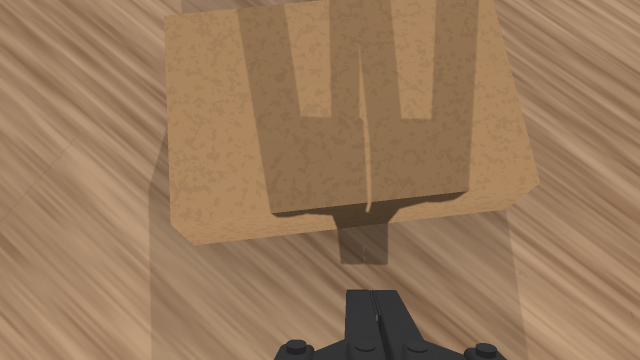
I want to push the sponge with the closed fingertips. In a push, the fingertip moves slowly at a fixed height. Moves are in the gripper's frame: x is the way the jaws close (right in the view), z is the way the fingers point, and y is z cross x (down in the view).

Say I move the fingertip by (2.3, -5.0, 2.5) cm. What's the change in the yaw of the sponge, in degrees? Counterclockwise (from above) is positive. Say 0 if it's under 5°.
24

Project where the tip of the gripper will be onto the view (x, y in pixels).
(438, 143)

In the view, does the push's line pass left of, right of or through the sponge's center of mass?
Right of it

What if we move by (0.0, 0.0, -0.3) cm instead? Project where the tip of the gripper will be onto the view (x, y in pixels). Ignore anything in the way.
(371, 314)
